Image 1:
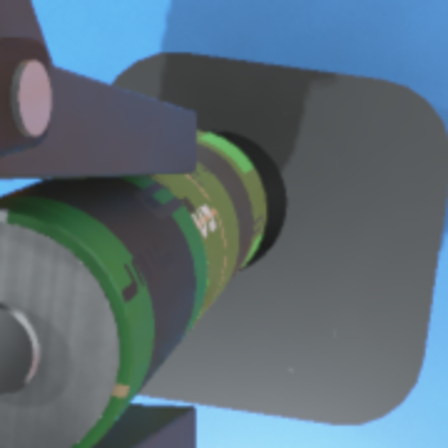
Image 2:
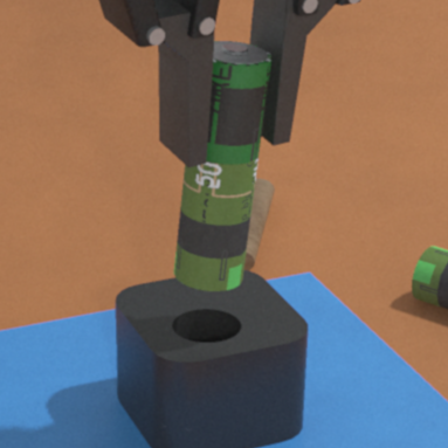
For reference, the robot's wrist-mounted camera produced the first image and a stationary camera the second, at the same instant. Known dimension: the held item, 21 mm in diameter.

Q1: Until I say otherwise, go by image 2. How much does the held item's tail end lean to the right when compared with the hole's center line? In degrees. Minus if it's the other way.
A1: 5.2

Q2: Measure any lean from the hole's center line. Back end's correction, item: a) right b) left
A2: b

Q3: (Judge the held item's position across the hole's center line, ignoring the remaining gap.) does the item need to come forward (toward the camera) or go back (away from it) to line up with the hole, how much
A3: back, 1.0 mm

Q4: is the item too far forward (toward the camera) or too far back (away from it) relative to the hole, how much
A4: too far forward, 1.0 mm
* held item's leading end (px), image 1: (188, 208)
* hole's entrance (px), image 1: (214, 202)
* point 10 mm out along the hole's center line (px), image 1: (204, 207)
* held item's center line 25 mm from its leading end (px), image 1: (142, 241)
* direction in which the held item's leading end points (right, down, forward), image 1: [0.10, -0.10, 0.99]
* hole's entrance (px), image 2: (206, 325)
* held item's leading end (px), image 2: (208, 276)
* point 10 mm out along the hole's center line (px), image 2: (207, 297)
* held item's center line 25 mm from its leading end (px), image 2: (216, 200)
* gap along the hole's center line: 17.7 mm
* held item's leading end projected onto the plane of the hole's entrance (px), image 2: (207, 327)
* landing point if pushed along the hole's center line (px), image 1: (208, 200)
